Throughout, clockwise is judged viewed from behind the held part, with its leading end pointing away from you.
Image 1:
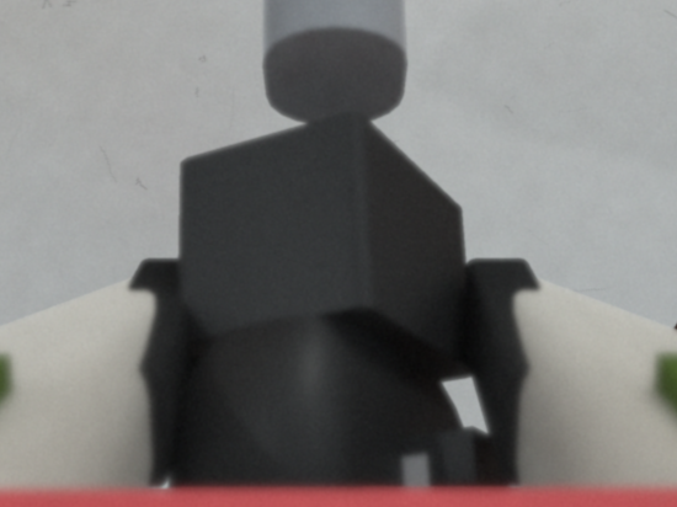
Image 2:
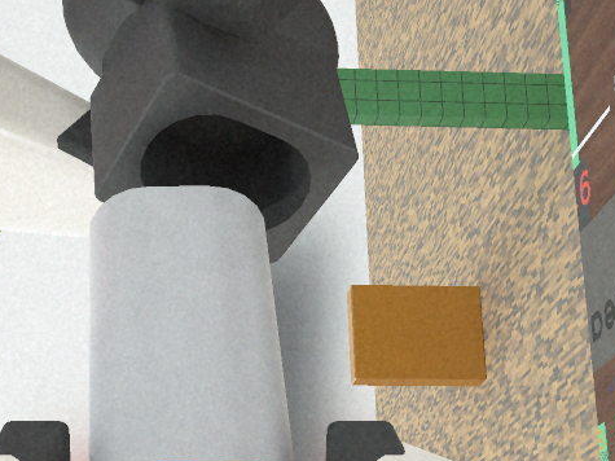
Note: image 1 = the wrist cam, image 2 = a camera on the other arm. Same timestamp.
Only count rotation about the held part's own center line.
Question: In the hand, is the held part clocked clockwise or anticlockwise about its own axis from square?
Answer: anticlockwise
